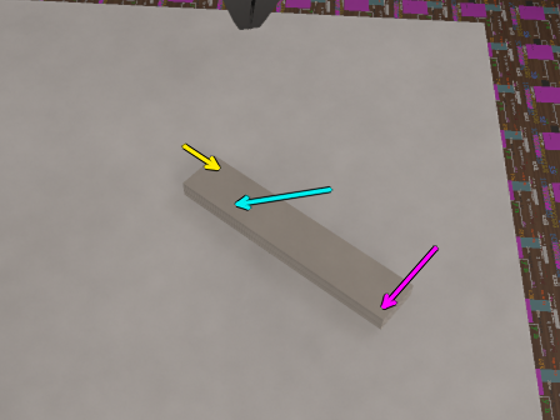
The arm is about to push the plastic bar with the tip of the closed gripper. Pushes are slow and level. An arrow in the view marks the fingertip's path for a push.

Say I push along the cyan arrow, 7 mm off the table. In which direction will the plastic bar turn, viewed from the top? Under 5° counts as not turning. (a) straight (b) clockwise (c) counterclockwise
c
